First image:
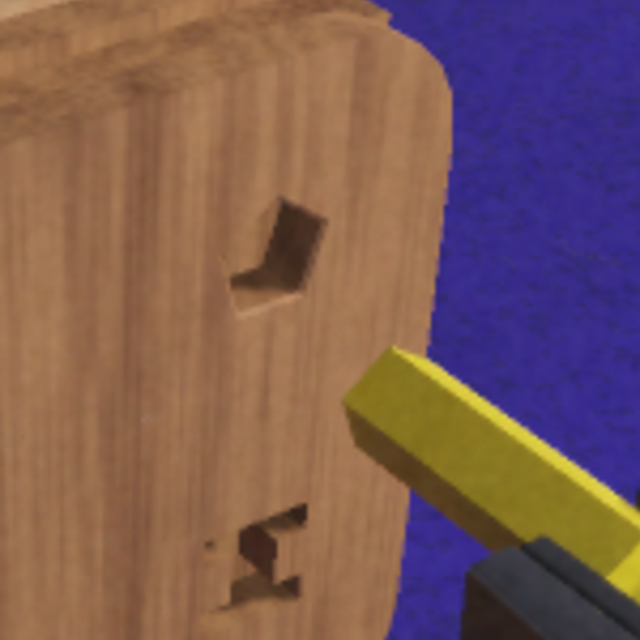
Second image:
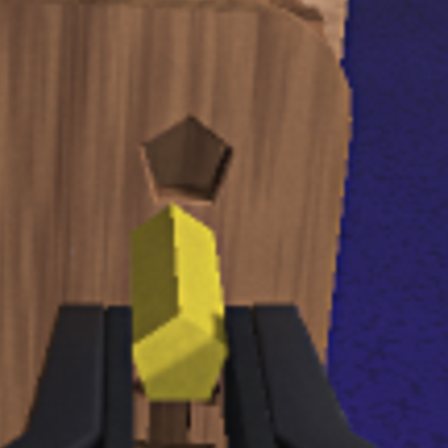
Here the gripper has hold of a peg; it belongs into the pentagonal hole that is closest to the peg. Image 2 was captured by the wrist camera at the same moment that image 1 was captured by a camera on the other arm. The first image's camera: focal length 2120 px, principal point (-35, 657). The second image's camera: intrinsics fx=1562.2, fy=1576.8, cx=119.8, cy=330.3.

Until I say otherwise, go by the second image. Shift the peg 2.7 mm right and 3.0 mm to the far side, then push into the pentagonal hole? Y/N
No. That move goes the wrong way. Turn the peg 3 degrees clockwise, as seen from its back end. Move the peg 2.7 mm right and 3.0 mm to the near side. Then slide it straight in.
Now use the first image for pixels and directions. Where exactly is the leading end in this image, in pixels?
(385, 395)
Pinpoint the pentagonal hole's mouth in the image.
(274, 258)
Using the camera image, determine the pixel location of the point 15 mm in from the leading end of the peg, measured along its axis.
(506, 485)
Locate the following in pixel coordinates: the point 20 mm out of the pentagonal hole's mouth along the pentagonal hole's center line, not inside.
(420, 360)
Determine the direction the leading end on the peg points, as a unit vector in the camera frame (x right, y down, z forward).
[-0.50, -0.56, 0.67]
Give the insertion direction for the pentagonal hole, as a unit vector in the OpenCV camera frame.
[-0.50, -0.54, 0.67]
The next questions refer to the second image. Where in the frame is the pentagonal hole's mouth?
(186, 164)
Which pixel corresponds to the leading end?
(171, 244)
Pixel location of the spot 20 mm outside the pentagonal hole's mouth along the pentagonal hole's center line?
(193, 221)
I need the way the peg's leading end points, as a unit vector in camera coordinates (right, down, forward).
[0.01, -0.42, 0.91]
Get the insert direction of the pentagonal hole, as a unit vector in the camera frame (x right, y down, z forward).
[0.00, -0.41, 0.91]
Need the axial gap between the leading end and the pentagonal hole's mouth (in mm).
18.6
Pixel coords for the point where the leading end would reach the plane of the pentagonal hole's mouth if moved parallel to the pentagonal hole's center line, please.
(167, 190)
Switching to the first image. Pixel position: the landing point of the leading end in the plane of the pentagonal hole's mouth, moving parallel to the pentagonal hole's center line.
(251, 299)
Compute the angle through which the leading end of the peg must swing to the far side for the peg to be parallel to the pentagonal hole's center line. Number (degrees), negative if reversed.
0
